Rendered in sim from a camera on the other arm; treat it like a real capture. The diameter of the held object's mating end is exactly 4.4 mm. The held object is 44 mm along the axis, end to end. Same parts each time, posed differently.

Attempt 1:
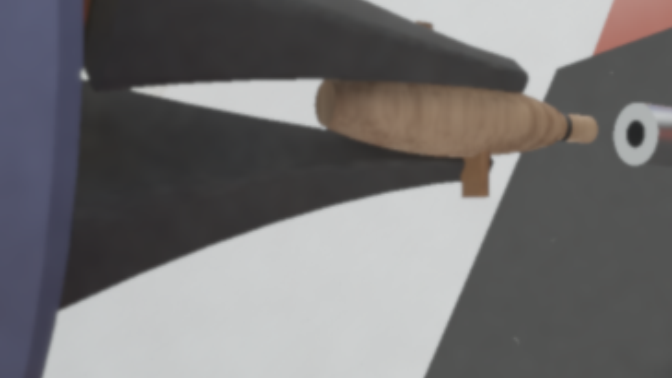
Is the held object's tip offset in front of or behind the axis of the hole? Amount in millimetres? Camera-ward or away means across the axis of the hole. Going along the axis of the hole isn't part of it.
0 mm
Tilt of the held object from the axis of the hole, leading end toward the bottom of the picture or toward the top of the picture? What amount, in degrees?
0°
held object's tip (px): (589, 130)
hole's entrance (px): (635, 134)
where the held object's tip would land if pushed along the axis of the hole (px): (635, 134)
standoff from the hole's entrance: 11 mm

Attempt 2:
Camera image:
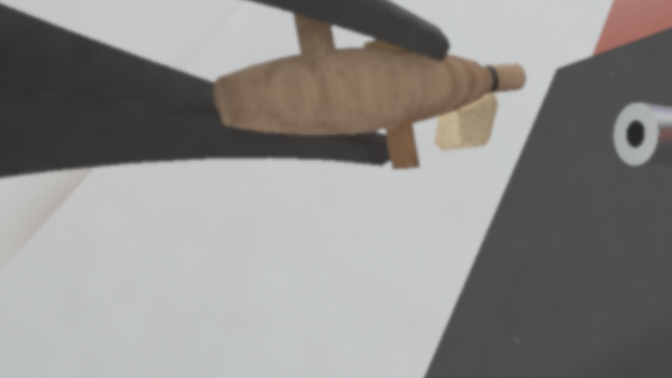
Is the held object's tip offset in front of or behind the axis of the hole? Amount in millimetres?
6 mm behind
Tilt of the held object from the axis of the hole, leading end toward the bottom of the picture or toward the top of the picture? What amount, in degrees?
11° up
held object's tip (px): (518, 76)
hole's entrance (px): (635, 134)
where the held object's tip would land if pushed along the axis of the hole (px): (617, 91)
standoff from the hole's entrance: 22 mm

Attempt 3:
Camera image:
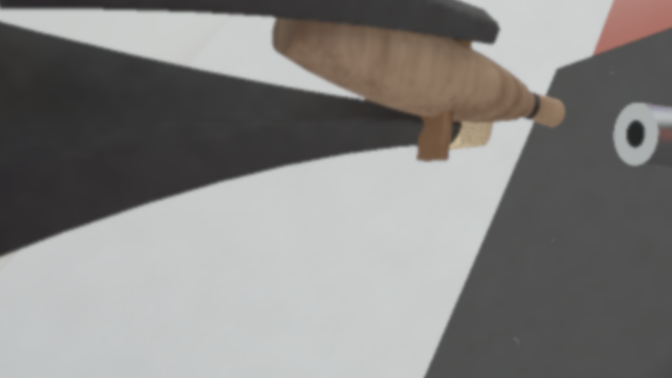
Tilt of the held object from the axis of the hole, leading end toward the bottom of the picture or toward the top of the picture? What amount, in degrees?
8° down
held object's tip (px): (555, 113)
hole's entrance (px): (635, 134)
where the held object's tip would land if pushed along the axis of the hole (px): (636, 123)
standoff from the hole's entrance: 18 mm

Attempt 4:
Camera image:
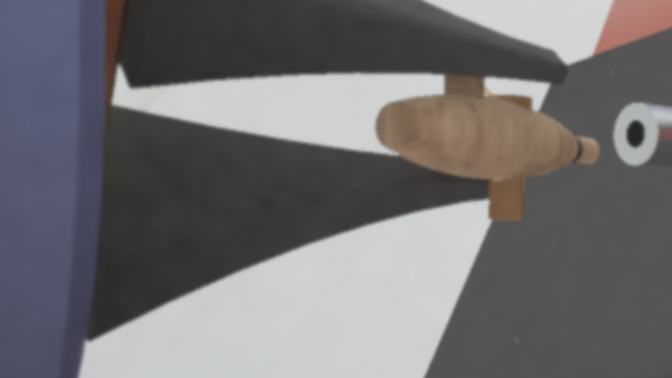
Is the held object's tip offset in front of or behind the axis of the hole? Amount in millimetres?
2 mm behind
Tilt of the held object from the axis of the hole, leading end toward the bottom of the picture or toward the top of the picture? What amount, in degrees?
2° down
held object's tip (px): (589, 151)
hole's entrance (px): (635, 134)
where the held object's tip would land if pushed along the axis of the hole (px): (626, 154)
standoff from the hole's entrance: 9 mm

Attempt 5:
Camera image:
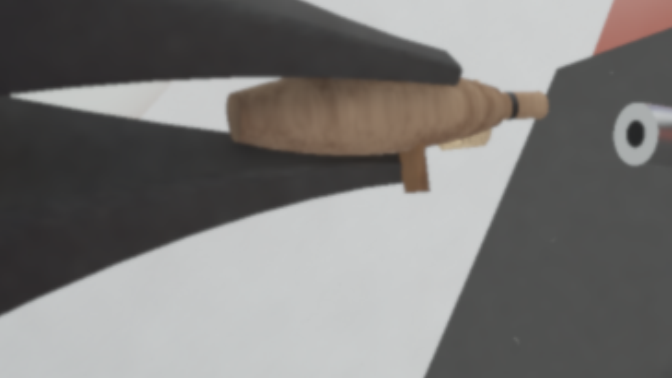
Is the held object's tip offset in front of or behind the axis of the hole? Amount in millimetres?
1 mm behind
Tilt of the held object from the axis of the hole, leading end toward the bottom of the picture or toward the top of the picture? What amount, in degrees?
8° up
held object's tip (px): (540, 104)
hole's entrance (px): (635, 134)
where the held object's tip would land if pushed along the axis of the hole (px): (633, 116)
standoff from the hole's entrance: 20 mm
